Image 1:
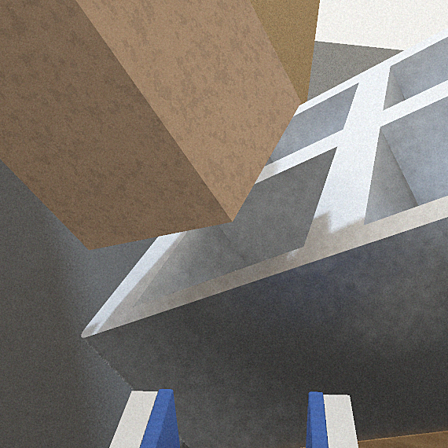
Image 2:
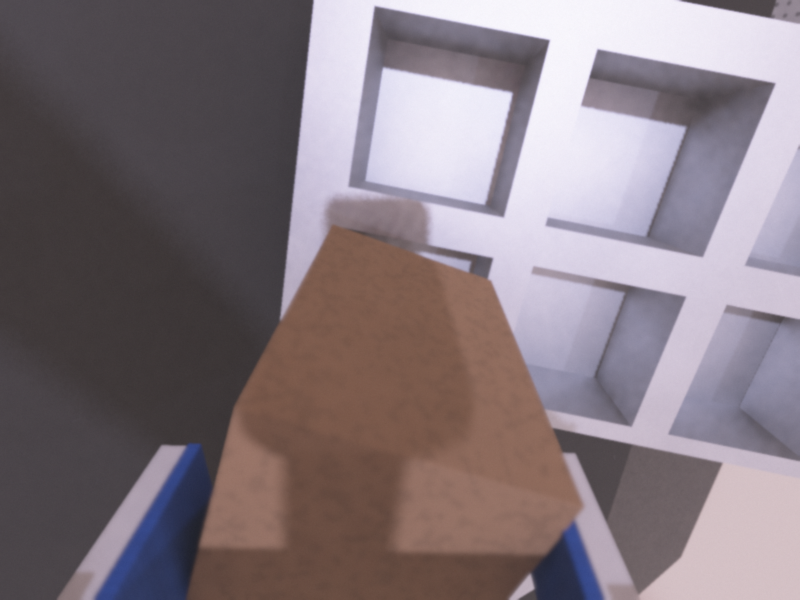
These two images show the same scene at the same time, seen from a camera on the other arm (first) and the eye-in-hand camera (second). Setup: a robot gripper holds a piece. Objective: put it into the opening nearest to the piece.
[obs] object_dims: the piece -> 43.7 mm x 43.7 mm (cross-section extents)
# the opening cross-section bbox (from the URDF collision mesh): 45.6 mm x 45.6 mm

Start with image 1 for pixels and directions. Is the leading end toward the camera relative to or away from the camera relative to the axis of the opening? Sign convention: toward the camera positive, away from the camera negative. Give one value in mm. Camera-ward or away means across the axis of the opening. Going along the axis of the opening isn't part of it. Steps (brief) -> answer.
Image 1: leading end at (197, 174), opening at (241, 221)
Image 2: leading end at (385, 322), opening at (403, 313)
Let g be the gap along the axis, d the offset away from image 1's camera, and s the offset to the right in image 1
s ≈ -2.5 mm
In image 1 it looks 15.2 mm out along the axis: 0.95 g + 0.32 d = 15.2
In image 2 it looks 3.3 mm out along the axis: 0.35 g - 0.78 d - 0.52 s = 3.3
Solving: g = 14.6 mm, d = 4.0 mm
Final answer: -4.0

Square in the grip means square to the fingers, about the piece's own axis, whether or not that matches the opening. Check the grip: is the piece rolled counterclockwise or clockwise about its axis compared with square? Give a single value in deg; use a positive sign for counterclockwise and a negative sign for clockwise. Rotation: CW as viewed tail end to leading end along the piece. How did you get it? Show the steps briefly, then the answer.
Across its leading end, its midline runs from (137, 192) to (271, 153)
Square in the fingers, that would run from (125, 209) to (278, 136)
So it's rolled about 20° clockwise
Final answer: -20

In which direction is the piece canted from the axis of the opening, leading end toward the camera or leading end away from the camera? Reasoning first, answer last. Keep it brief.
If it were straight, the piece would be seen about 79° from end-on
It's seen about 70° from end-on
Its tail end leans 79 - 70 = 9° toward the camera, so its leading end points away from the camera
Final answer: away

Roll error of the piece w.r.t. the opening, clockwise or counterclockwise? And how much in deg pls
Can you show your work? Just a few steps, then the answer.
Across its leading end, its midline runs from (137, 192) to (271, 153)
Matched to the opening, that would run from (130, 200) to (276, 144)
So it's rolled about 10° clockwise
Final answer: clockwise, 10°
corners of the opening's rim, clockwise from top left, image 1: (205, 206), (337, 146), (303, 246), (132, 307)
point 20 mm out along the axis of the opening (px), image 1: (194, 152)
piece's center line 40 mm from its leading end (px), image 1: (82, 13)
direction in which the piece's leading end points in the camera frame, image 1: [0.47, 0.71, 0.52]
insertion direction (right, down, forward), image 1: [0.51, 0.77, 0.38]
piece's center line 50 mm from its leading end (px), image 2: (372, 461)
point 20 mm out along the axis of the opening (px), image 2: (398, 338)
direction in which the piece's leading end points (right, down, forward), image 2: [0.02, -0.45, 0.90]
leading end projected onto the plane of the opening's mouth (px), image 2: (391, 305)
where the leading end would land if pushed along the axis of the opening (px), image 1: (230, 222)

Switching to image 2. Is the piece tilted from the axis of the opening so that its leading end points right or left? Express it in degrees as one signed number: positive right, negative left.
-5

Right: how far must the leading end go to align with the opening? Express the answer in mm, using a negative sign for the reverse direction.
4.3

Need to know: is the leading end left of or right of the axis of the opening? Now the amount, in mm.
left, 4.3 mm
